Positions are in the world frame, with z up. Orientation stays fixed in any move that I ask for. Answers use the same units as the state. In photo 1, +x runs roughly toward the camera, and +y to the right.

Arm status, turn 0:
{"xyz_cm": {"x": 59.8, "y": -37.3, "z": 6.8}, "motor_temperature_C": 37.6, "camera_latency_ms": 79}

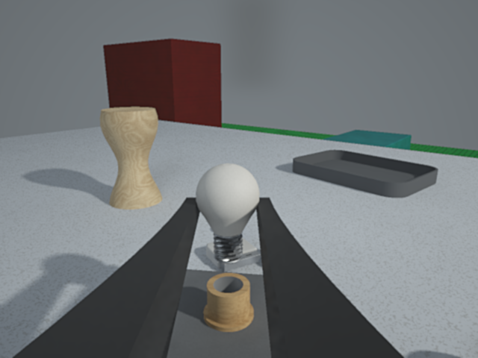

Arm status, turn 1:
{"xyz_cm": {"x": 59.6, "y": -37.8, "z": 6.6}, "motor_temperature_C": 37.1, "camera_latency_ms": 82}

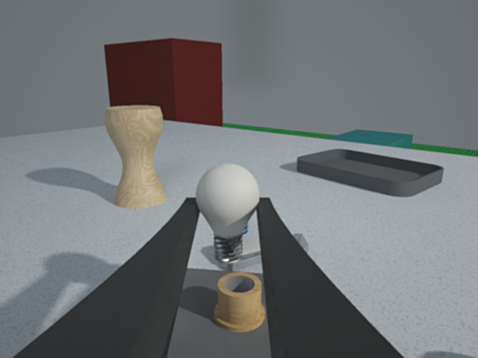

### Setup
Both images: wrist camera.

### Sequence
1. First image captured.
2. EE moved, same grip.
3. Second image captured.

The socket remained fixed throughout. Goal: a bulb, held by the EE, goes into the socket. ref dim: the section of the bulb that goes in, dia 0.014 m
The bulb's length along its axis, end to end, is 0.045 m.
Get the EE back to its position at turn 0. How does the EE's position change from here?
{"x": 0.2, "y": 0.5, "z": 0.2}
